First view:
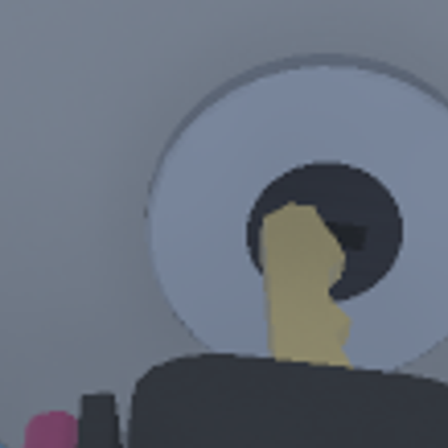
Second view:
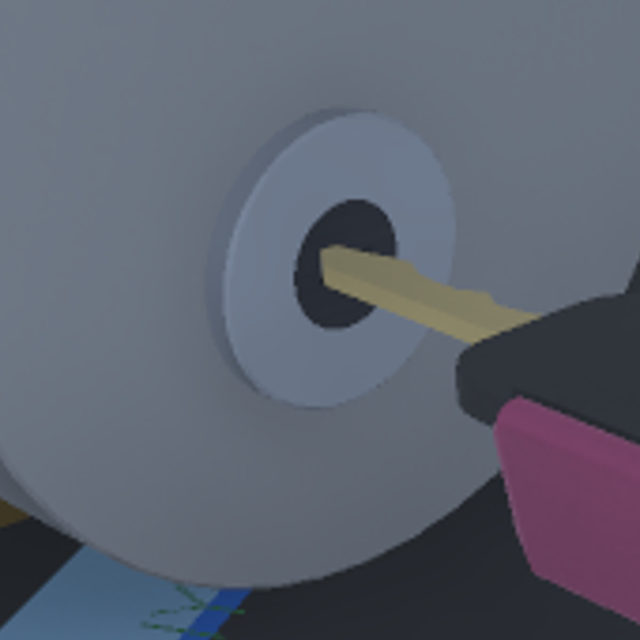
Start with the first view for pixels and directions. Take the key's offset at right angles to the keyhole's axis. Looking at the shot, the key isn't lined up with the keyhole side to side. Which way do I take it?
Right
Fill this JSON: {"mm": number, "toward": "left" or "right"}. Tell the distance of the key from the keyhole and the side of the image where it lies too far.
{"mm": 2, "toward": "left"}
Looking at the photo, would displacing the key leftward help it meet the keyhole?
No
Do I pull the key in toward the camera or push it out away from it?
Push it out away from the camera, 2 mm.
